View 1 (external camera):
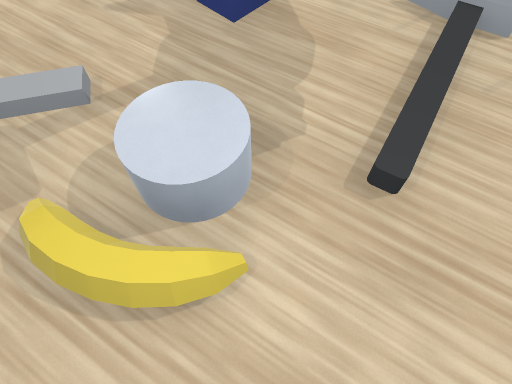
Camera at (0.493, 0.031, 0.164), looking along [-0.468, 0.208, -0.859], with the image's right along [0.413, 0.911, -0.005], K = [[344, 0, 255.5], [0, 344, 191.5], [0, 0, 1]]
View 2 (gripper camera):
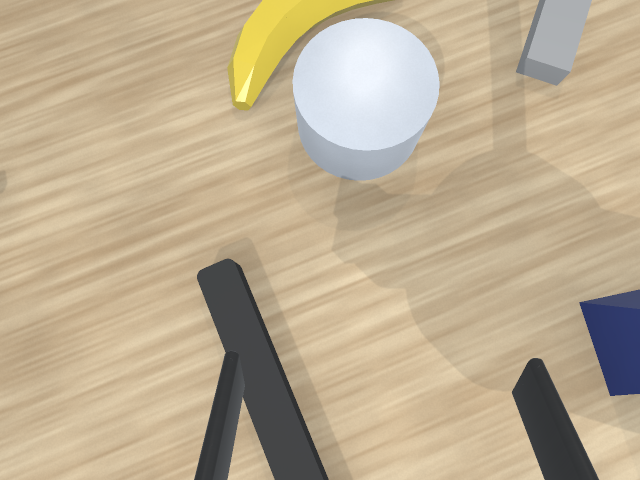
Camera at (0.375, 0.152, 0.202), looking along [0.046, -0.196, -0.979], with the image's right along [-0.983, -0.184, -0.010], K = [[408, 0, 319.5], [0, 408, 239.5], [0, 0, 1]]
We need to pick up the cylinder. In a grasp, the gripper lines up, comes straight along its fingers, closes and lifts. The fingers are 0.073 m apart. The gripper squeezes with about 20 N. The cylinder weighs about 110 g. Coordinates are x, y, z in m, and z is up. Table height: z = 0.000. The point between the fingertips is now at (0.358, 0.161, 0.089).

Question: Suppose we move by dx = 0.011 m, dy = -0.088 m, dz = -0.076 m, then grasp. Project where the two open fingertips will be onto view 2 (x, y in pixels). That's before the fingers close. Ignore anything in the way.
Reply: (289, 165) and (438, 167)

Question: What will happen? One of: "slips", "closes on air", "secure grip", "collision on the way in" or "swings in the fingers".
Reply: slips
